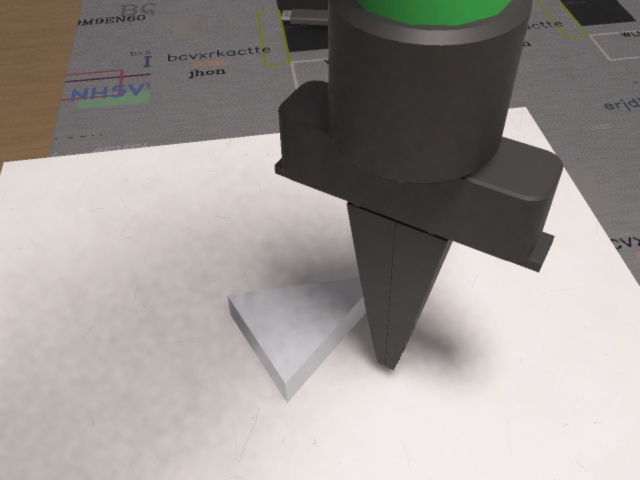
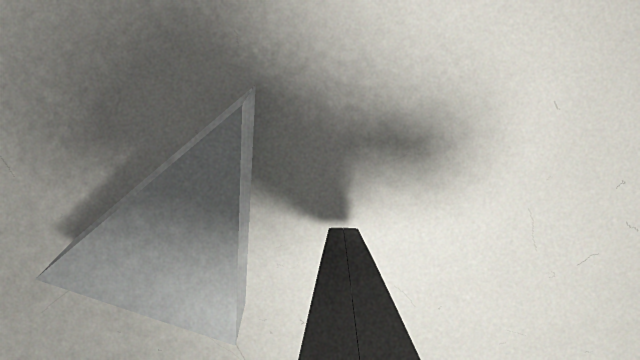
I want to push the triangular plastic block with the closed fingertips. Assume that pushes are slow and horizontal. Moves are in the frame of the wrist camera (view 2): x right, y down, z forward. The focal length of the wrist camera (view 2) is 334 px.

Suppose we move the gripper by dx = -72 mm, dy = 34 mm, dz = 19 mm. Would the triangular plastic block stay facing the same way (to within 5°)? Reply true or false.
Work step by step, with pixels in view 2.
The push goes from (342, 234) to (162, 311).
In view 2, it goes mostly left.
The center of mass is at (179, 240).
The push's line passes below the center of mass.
Pushing left, below the center of mass, turns it clockwise.
Answer: false

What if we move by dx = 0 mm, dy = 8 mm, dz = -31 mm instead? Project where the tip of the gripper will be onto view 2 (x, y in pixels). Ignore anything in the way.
(350, 284)
